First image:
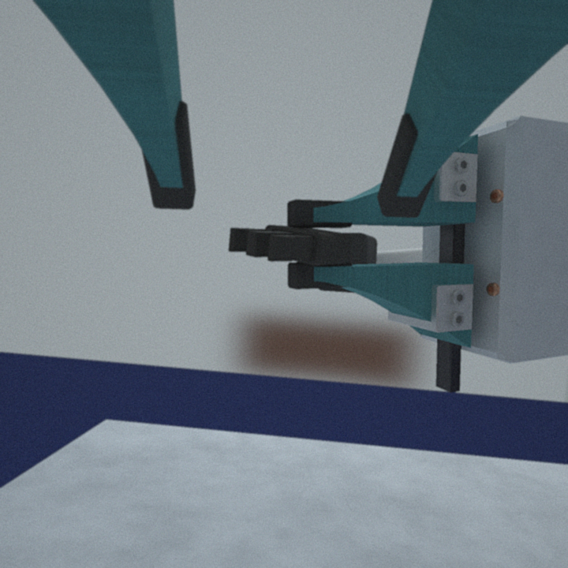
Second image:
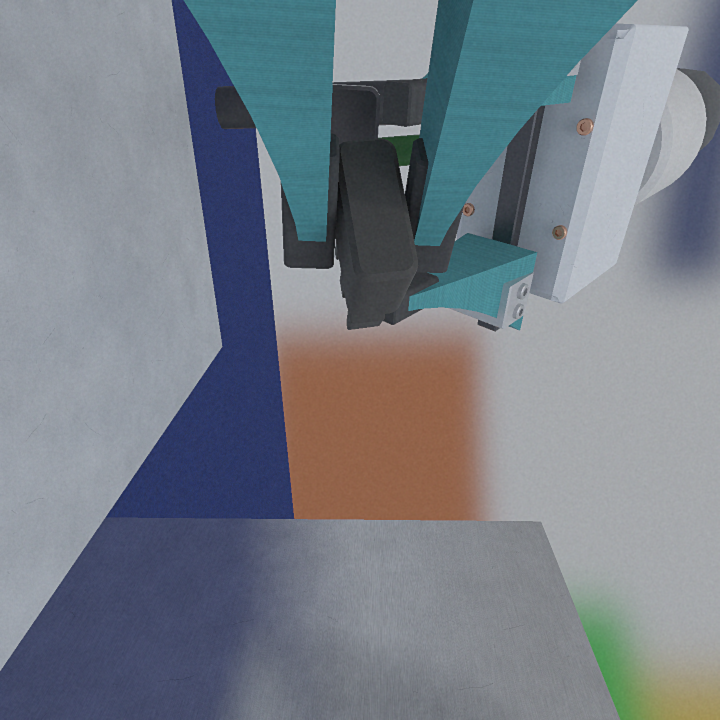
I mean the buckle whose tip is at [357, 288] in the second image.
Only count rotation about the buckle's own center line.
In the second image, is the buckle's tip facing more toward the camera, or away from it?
Away
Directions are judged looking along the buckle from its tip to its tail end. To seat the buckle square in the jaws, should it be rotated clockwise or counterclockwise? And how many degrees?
Counterclockwise, 9 deg
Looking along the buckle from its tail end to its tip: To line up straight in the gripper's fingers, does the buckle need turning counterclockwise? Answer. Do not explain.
No
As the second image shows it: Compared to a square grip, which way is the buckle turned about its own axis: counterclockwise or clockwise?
Counterclockwise
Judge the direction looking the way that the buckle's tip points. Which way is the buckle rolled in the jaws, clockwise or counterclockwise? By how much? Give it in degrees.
Counterclockwise, 9 deg
